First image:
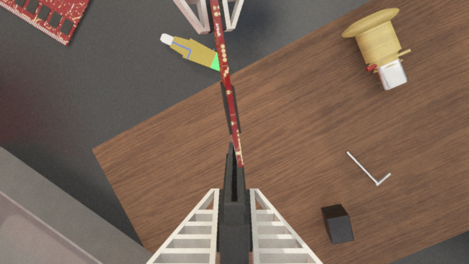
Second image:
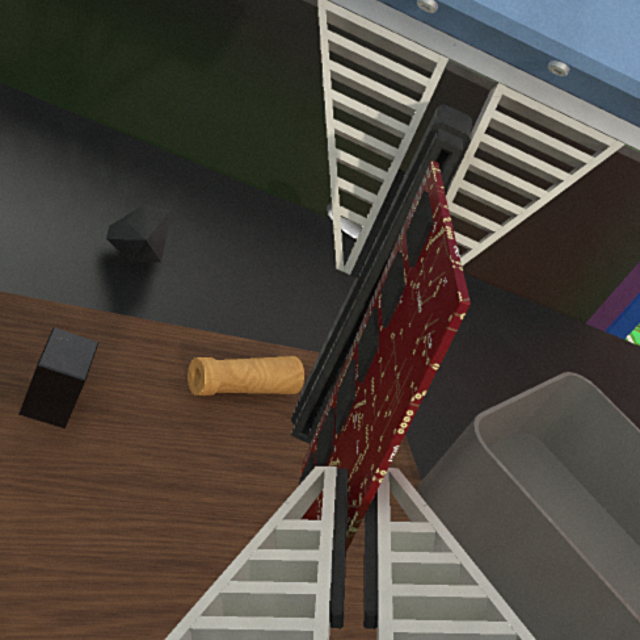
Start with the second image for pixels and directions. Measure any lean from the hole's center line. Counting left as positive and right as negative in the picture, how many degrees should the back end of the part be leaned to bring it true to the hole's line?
9°

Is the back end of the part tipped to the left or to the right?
right

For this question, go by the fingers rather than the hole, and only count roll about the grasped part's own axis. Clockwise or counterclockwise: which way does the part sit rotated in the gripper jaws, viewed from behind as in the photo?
Clockwise

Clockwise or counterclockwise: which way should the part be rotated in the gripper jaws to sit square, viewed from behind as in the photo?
Counterclockwise

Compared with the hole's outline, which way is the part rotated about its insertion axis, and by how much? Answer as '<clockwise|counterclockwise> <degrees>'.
counterclockwise 3

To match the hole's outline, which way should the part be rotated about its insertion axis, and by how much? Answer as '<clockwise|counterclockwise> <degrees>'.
clockwise 3

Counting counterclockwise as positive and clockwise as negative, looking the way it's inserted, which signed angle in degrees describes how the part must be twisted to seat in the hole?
-3°
